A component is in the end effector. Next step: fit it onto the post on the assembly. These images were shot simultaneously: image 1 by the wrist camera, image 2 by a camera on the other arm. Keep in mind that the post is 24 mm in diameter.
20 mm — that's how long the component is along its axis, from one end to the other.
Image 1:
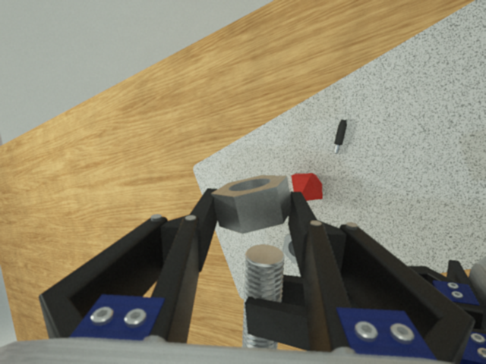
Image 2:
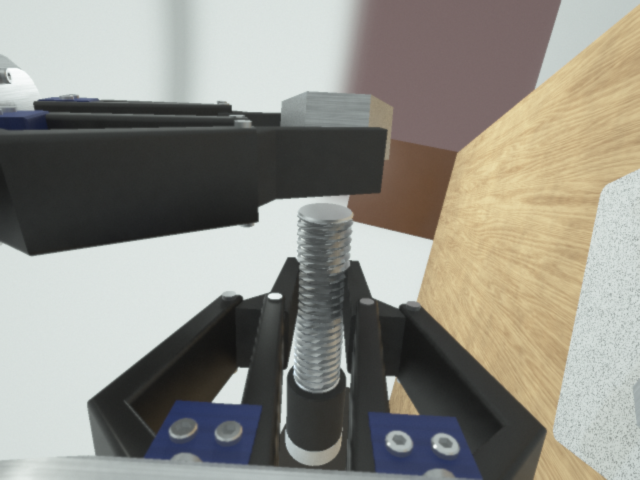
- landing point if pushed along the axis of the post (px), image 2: (331, 206)
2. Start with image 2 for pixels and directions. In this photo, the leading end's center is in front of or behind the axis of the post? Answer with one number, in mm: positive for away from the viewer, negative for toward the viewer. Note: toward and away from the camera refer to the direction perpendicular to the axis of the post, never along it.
6.9
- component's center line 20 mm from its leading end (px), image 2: (337, 105)
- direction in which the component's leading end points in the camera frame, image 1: [0.21, 0.95, 0.22]
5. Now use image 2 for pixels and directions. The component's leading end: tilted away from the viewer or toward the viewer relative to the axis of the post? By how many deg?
toward, 14°
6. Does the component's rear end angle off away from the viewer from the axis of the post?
yes
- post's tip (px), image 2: (325, 210)
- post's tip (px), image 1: (264, 253)
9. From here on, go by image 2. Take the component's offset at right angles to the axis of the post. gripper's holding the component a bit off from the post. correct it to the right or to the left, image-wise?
to the left
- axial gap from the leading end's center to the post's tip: 20.8 mm
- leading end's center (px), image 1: (256, 217)
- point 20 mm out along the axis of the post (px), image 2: (328, 162)
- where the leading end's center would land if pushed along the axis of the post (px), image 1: (255, 249)
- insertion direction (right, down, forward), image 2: [-0.04, 0.91, 0.41]
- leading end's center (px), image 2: (334, 157)
